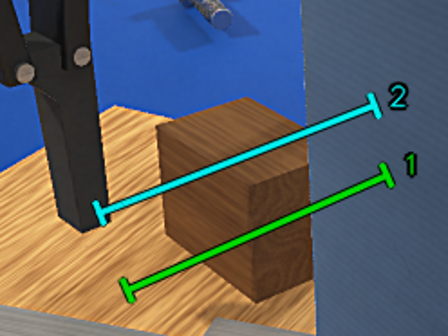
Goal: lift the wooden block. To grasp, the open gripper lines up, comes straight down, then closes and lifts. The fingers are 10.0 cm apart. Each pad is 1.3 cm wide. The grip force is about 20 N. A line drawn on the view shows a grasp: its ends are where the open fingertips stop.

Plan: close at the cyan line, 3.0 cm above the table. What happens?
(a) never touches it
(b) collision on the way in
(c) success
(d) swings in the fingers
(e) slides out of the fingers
c
